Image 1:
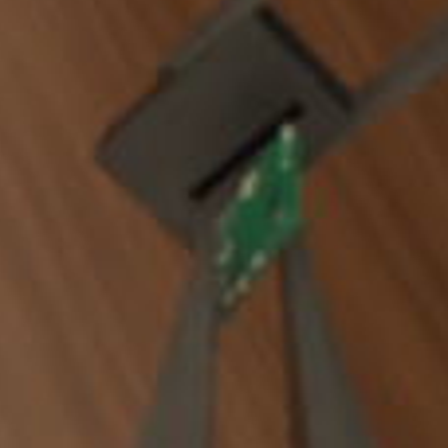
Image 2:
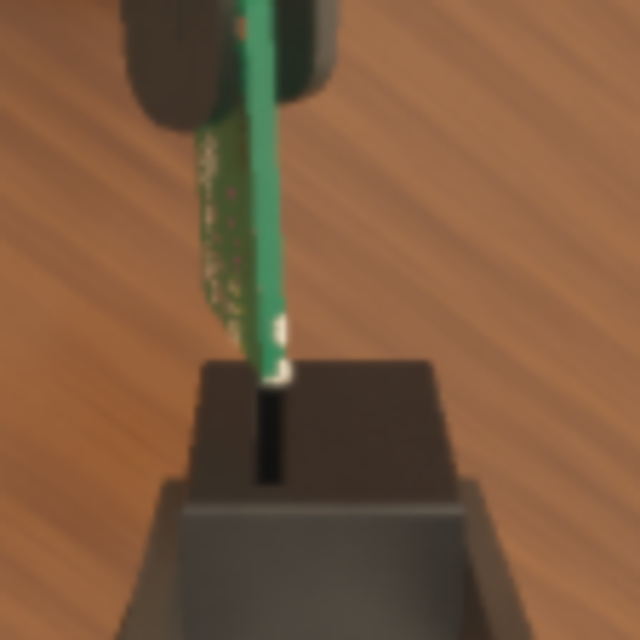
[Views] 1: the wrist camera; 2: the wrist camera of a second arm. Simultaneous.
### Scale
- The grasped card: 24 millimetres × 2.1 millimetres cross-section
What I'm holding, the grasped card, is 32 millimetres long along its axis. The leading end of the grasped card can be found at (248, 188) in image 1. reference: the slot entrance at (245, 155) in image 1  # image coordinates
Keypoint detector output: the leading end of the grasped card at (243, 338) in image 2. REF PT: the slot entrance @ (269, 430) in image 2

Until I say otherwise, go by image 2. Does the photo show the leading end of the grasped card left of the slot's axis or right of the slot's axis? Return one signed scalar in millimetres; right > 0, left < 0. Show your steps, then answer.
Leading end at (243, 338), slot at (269, 430)
Gap along the axis ≈ 8.6 mm
Pushed straight in, it lands at (244, 426)
Its miss has a component of 24.8 px left
Scale that way ≈ 10.96 px/mm
Offset = 24.8 / 10.96 = 2.3 mm
Answer: -2.3
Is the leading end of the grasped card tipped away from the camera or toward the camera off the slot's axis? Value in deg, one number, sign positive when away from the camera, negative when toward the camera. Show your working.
If it were straight, the grasped card would be seen about 71° from end-on
It's seen about 71° from end-on
Its back end leans 71 - 71 = 0°
Answer: 0
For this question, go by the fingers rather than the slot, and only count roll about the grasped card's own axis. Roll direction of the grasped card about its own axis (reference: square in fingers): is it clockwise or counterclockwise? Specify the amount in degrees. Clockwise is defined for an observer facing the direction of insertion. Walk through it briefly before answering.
Across its leading end, its midline runs from (232, 339) to (254, 336)
Square in the fingers, that would run from (235, 341) to (251, 335)
So it's rolled about 32° clockwise
Answer: clockwise, 32°
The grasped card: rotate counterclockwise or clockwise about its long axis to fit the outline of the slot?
clockwise
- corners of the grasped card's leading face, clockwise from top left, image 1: (285, 125), (297, 132), (213, 248), (202, 241)
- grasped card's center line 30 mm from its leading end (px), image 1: (242, 280)
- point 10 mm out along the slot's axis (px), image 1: (241, 178)
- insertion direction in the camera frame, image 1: [0.08, -0.41, 0.91]
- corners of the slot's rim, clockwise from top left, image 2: (258, 382), (283, 382), (282, 484), (253, 484)
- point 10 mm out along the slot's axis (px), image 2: (268, 325)
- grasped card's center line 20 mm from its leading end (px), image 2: (231, 119)
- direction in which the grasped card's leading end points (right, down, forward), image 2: [0.04, 0.90, 0.44]
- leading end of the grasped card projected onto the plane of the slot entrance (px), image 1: (251, 168)
